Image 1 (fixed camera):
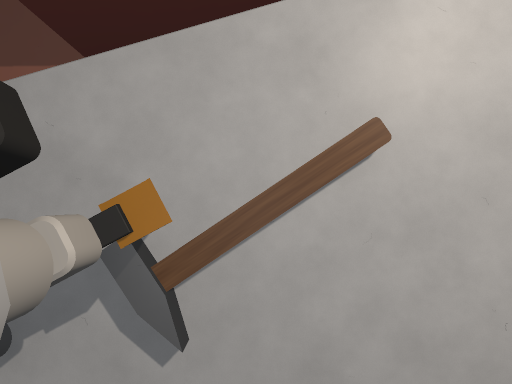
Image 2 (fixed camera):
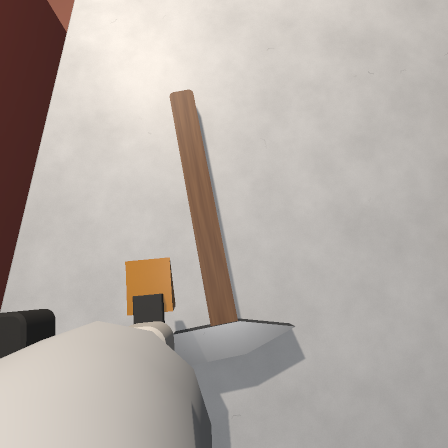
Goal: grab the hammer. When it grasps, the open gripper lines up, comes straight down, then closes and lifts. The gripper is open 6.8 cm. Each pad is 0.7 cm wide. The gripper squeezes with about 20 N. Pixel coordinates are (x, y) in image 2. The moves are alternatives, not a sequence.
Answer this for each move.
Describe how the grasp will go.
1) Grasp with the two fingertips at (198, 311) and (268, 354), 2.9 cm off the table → The fingers miss it, and close on air.
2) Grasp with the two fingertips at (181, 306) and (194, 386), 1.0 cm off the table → It's held firmly, and lifts cleanly.
